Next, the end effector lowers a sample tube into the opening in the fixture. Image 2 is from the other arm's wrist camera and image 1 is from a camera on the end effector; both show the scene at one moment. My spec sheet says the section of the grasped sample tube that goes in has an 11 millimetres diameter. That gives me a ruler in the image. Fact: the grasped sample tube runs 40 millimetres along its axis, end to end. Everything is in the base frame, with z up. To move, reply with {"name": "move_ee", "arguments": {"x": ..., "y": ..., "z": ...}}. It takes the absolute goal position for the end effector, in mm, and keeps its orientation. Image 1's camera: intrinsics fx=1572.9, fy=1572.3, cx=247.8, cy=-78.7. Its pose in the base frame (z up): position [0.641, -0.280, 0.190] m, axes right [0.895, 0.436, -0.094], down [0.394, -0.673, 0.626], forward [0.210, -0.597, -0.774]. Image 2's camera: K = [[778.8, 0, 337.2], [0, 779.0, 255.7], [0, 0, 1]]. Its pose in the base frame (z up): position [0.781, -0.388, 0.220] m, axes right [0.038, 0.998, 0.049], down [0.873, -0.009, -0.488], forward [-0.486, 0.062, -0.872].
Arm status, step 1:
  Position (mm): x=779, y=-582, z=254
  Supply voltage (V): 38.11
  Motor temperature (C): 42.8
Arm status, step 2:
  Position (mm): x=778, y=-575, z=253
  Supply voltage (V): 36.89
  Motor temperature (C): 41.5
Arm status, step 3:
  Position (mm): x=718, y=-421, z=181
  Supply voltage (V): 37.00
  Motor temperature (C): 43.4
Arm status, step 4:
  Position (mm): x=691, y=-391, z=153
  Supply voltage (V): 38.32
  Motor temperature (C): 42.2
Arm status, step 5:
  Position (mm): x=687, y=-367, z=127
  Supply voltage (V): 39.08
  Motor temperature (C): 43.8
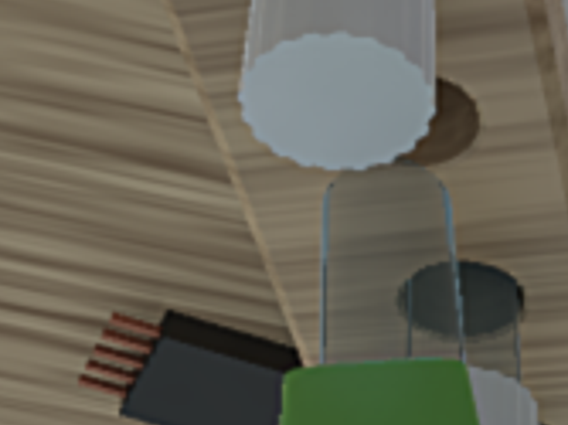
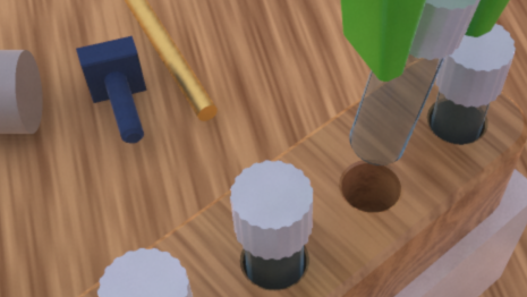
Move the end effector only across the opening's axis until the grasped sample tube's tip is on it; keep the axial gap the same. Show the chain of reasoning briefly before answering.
Now at x=687, y=-367, z=127
Move by x=2, y=0, z=0
x: 687 + 2 = 689
y: -367 + 0 = -367
z: 127 + 0 = 127
Final answer: {"name": "move_ee", "arguments": {"x": 689, "y": -367, "z": 127}}
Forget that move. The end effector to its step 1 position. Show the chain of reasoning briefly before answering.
Now at x=687, y=-367, z=127
Move by x=92, y=-215, z=127
x: 687 + 92 = 779
y: -367 - 215 = -582
z: 127 + 127 = 254
Final answer: {"name": "move_ee", "arguments": {"x": 779, "y": -582, "z": 254}}
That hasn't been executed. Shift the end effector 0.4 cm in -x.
{"name": "move_ee", "arguments": {"x": 683, "y": -367, "z": 127}}
